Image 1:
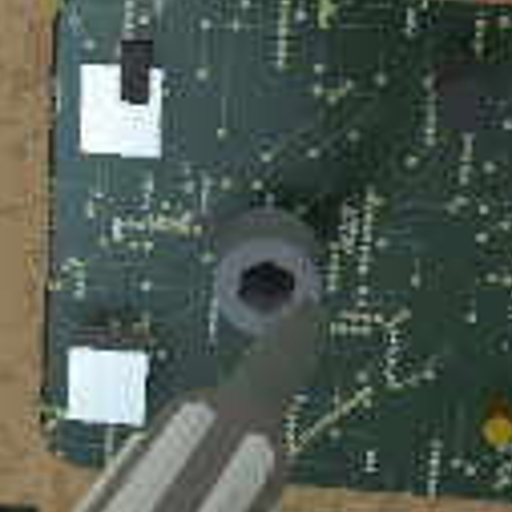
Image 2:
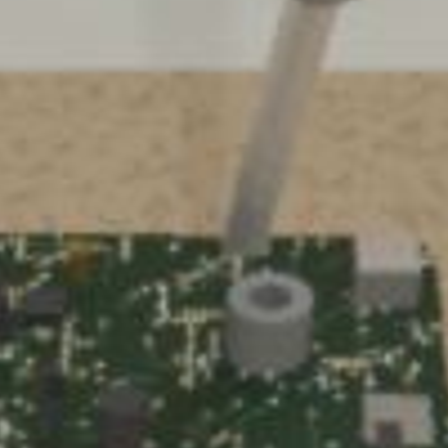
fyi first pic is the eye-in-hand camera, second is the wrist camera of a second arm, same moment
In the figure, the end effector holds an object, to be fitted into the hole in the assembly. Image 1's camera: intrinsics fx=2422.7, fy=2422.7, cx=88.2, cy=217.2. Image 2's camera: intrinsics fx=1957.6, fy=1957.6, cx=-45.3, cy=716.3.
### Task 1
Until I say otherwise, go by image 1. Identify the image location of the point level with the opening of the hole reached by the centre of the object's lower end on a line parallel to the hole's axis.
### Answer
(306, 288)
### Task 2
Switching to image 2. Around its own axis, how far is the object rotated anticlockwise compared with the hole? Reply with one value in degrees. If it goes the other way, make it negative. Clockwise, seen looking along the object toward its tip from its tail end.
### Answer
1
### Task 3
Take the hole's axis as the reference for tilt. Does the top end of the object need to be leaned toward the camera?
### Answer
No
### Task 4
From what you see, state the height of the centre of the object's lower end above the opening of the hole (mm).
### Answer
9.3
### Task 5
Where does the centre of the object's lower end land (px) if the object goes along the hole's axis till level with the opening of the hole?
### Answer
(238, 298)
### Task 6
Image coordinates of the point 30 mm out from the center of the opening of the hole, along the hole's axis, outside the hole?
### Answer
(284, 110)
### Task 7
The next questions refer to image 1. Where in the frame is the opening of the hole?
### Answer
(266, 287)
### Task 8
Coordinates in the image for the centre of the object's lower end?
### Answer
(304, 323)
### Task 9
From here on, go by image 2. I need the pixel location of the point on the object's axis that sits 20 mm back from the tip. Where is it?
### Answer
(274, 130)
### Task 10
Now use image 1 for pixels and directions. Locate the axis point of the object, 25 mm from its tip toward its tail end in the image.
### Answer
(259, 392)
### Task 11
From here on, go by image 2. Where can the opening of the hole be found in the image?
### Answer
(270, 297)
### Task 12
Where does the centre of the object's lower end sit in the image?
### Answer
(241, 243)
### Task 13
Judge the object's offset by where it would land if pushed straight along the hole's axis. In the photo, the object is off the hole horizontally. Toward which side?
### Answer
The left side
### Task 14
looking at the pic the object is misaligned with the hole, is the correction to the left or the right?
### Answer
to the right
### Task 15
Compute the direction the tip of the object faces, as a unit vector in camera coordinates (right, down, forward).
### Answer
[-0.10, 0.56, 0.82]
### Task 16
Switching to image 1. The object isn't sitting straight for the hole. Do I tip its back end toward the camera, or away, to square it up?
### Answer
Away
